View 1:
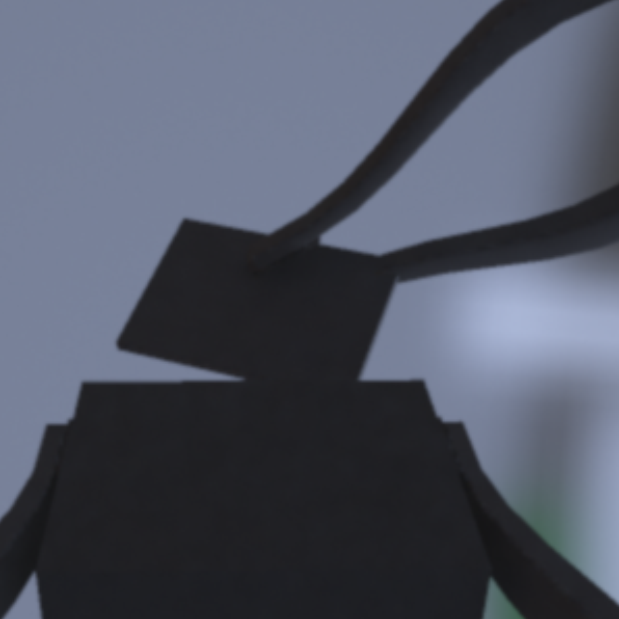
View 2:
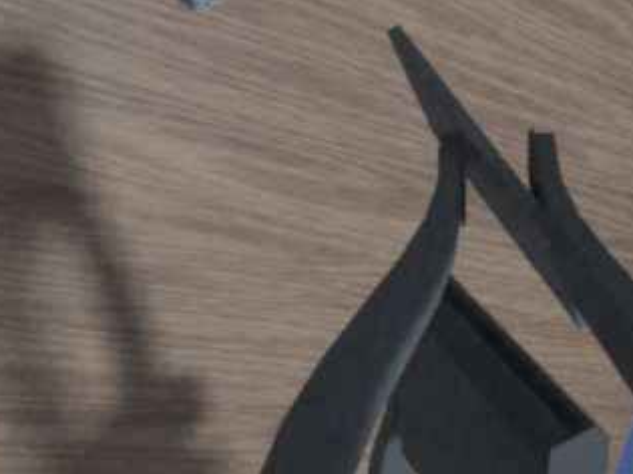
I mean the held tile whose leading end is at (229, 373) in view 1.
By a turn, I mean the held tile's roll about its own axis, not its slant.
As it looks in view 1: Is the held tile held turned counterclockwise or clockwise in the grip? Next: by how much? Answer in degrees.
Clockwise, 32 degrees
